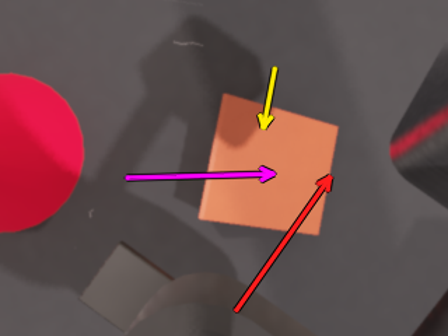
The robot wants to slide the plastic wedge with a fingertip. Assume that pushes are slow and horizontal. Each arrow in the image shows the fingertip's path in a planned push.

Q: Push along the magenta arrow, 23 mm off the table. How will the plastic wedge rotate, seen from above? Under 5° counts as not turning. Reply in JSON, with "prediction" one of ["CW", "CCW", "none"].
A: {"prediction": "CCW"}
